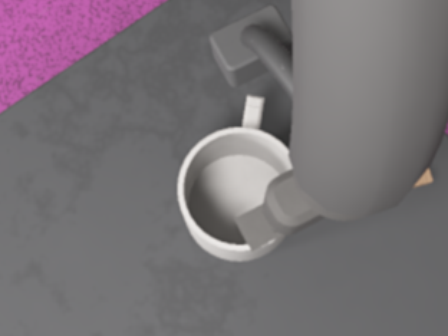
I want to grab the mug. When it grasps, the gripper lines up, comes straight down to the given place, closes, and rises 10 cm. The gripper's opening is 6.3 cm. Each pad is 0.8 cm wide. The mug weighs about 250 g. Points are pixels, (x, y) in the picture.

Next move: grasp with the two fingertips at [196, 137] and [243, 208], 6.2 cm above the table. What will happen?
It's held firmly, and lifts cleanly.
